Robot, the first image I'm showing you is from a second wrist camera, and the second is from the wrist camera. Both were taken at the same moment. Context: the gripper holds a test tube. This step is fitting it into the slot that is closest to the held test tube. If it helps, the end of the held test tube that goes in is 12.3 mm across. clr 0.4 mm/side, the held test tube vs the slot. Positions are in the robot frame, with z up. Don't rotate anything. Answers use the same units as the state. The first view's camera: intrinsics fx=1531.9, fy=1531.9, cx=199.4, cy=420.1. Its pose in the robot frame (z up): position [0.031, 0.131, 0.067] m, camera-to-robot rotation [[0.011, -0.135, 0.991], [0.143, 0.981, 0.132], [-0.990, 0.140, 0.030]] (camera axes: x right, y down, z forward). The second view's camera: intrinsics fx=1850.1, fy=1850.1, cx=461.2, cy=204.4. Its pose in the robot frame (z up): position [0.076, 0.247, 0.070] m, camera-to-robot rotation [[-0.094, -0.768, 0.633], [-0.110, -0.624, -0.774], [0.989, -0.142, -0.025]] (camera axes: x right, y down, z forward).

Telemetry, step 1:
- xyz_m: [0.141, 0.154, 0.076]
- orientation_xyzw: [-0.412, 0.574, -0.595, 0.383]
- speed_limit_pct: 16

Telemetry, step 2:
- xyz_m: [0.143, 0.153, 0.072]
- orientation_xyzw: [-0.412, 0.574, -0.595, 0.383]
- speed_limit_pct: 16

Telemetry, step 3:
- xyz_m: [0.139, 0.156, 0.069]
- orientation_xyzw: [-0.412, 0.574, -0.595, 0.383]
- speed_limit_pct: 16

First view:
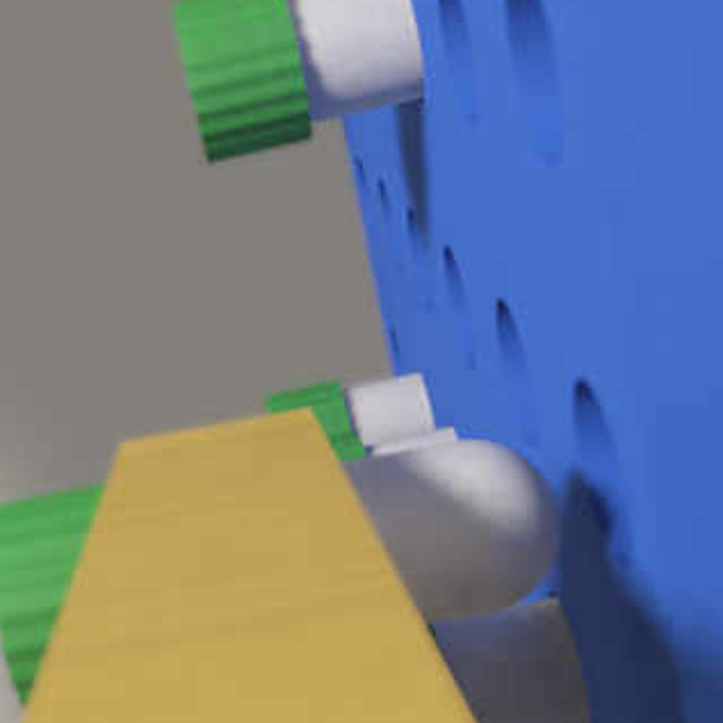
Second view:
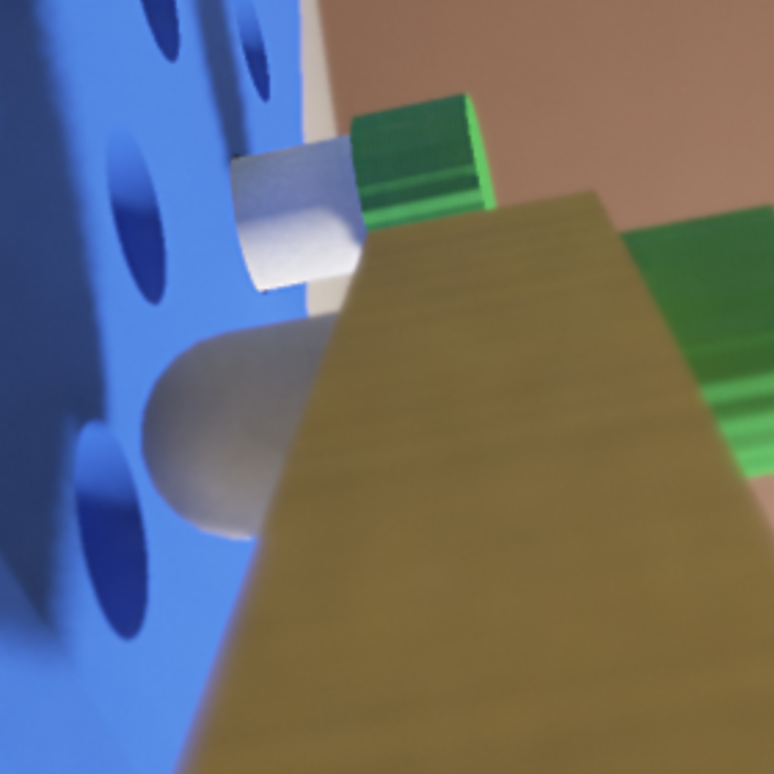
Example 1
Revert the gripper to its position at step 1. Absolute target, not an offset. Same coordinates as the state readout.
[0.141, 0.154, 0.076]

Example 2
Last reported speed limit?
16%

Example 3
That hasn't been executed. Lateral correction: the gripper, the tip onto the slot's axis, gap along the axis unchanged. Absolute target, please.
[0.136, 0.153, 0.069]
